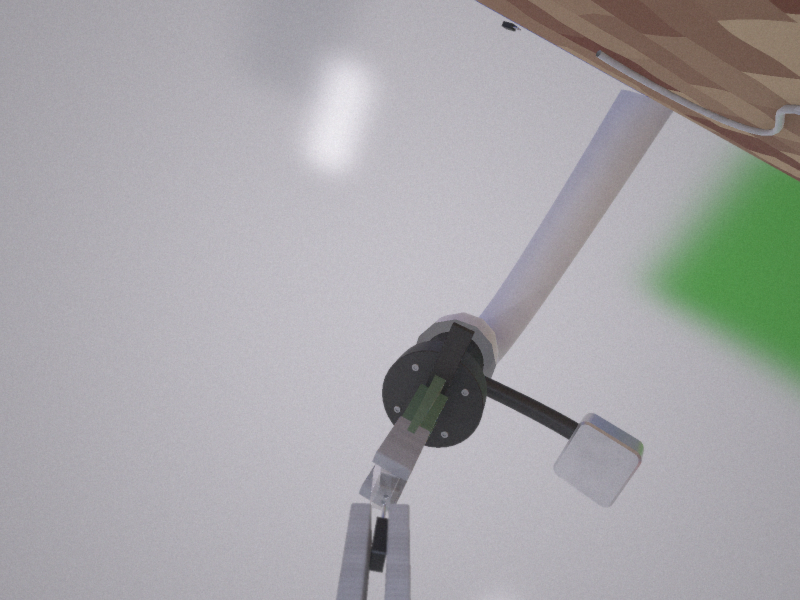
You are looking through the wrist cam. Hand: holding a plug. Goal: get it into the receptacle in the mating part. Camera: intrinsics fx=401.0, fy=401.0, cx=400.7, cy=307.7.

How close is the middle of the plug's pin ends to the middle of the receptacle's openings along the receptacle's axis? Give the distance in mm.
27.4 mm

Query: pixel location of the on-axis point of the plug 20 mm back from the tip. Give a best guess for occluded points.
(377, 561)

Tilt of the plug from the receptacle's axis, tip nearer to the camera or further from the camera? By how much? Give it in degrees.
Further, 1°

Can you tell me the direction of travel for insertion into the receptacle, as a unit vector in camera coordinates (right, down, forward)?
[0.01, -0.33, 0.95]

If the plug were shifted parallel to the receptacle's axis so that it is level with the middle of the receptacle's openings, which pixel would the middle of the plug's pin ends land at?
(387, 456)

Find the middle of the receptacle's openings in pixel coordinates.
(384, 499)

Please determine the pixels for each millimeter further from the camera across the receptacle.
1.8

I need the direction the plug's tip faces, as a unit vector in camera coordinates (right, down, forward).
[0.06, -0.30, 0.95]

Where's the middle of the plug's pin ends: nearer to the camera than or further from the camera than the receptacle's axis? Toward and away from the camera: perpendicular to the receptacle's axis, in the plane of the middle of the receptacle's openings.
Nearer

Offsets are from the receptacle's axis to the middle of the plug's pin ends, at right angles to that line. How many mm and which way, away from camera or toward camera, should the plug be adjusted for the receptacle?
22.8 mm away from the camera.

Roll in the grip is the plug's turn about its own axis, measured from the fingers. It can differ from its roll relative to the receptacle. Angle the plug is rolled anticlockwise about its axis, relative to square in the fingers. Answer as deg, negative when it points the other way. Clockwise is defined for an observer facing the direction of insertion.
-8

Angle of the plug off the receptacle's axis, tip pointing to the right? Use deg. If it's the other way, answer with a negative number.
3

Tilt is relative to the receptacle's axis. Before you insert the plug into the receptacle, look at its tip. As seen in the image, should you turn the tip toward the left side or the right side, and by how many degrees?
The left side, 3 degrees
